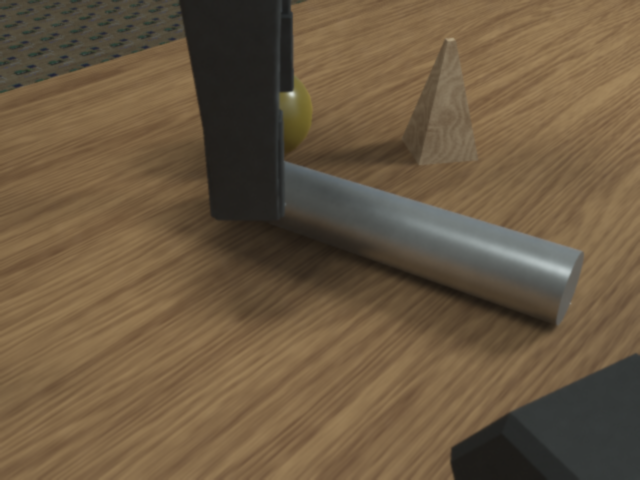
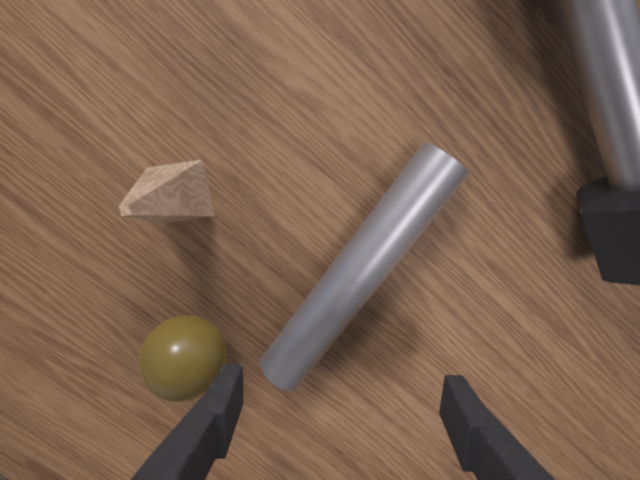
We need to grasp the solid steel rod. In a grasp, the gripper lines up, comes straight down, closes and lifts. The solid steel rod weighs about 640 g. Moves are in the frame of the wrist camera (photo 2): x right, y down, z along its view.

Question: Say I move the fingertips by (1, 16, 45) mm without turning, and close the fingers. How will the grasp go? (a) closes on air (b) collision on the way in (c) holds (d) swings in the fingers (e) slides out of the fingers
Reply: e
